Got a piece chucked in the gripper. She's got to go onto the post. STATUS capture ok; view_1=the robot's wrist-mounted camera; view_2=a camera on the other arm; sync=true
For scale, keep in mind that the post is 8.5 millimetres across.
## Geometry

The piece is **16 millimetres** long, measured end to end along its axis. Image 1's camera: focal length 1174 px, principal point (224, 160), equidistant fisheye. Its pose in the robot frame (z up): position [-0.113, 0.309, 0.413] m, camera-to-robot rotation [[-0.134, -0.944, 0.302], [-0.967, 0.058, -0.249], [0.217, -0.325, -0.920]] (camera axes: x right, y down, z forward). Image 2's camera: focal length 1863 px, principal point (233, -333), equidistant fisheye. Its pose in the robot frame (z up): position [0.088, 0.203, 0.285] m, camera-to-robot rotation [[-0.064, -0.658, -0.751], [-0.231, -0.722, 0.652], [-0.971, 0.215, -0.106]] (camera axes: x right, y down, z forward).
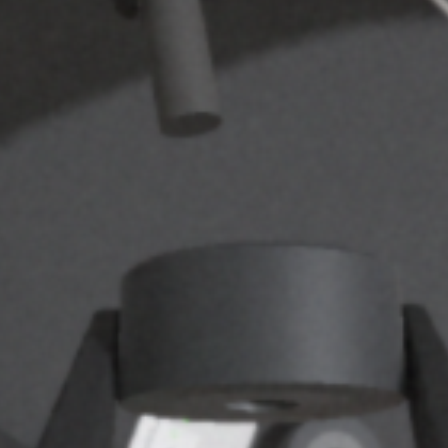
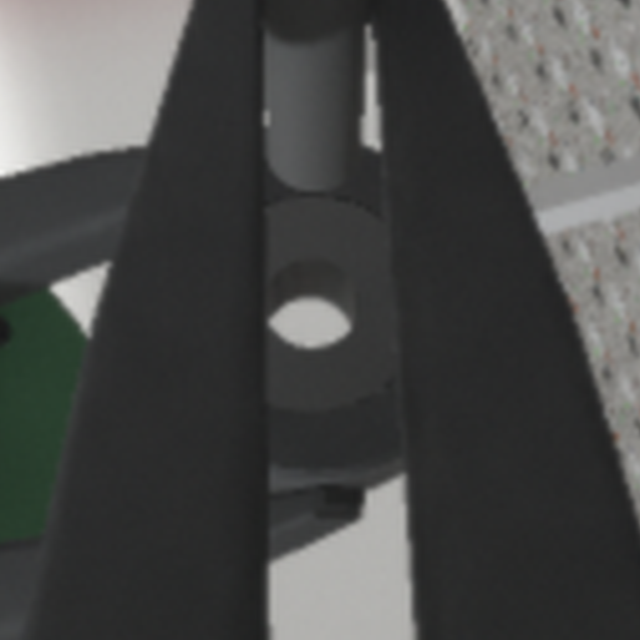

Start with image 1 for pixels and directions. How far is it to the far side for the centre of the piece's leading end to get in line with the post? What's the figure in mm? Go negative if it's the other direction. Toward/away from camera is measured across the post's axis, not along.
0
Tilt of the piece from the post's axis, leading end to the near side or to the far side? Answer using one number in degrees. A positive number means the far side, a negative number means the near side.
1
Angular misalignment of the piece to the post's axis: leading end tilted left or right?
Right
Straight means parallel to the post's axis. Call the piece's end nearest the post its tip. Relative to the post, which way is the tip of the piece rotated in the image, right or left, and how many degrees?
Right, 10 degrees
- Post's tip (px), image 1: (190, 125)
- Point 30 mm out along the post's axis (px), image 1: (231, 345)
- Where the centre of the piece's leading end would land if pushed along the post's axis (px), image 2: (313, 200)
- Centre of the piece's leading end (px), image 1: (259, 278)
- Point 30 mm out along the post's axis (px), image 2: (312, 288)
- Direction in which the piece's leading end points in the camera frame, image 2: [-0.02, -0.56, -0.83]
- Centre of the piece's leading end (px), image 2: (311, 302)
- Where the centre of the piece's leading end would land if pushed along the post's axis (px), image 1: (228, 118)
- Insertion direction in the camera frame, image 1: [-0.18, -0.93, 0.33]
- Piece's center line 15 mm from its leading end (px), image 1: (262, 395)
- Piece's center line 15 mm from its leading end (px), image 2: (308, 337)
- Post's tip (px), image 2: (314, 150)
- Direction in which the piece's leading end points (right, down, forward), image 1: [-0.01, -0.94, 0.34]
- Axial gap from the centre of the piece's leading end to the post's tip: 22 mm
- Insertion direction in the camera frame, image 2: [-0.03, -0.69, -0.72]
